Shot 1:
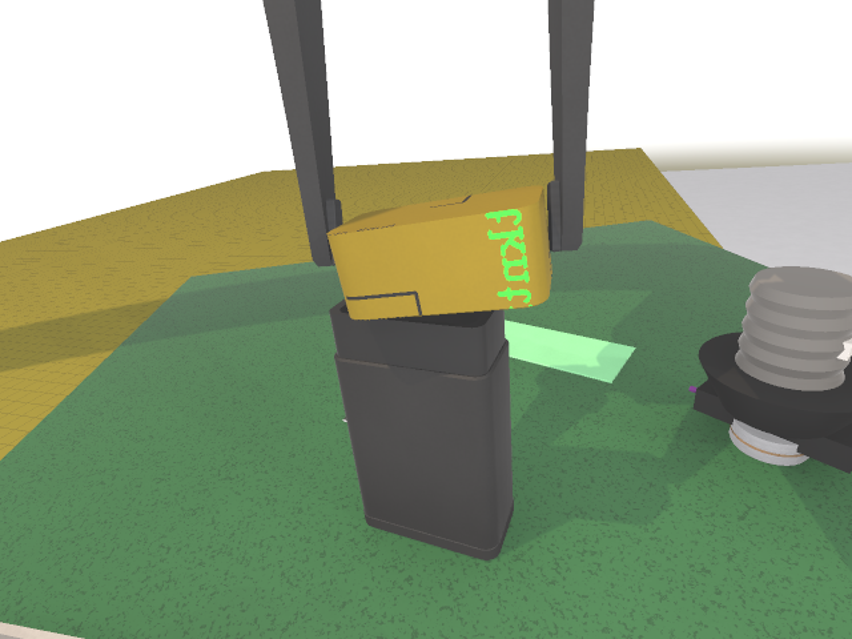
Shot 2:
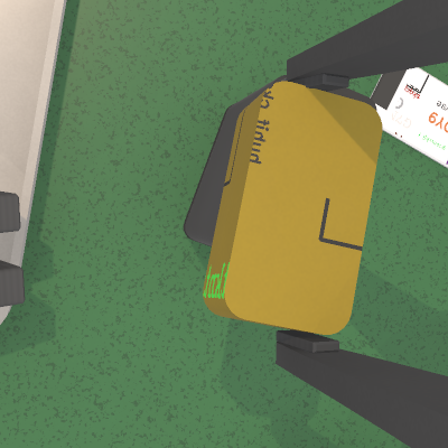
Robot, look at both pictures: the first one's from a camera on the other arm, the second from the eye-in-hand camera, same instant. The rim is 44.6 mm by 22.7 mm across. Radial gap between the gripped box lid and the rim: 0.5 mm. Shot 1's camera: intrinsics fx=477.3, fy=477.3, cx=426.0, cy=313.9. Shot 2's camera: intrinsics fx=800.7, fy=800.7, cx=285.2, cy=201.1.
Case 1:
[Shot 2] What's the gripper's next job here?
Swing the gripped box lid's back end 6.0 degrees toward the bottom of the picture and 2.5 degrees to the near side, pivoting on its leading end. Roll it 7.6 degrees clockwise, as seen from its back end. Move the gripped box lid 9.8 mm toward the top of the picture and 9.2 mm to the far side. Then push it straight on.
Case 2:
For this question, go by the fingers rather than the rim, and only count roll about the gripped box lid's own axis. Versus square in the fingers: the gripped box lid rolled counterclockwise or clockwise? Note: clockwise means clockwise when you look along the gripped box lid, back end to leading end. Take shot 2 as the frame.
Clockwise
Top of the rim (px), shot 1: (415, 303)
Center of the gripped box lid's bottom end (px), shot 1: (451, 293)
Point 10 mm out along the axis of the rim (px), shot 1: (411, 268)
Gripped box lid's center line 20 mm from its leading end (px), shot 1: (436, 214)
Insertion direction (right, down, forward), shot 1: [0.09, 0.91, 0.41]
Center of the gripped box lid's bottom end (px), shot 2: (276, 216)
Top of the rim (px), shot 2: (307, 172)
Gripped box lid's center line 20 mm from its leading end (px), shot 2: (304, 207)
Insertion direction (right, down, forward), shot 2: [-0.26, 0.00, 0.97]
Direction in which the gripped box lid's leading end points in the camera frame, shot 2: [-0.29, 0.11, 0.95]
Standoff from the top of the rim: 5.6 mm
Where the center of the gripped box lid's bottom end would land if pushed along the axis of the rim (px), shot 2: (270, 215)
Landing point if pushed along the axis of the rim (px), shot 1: (453, 314)
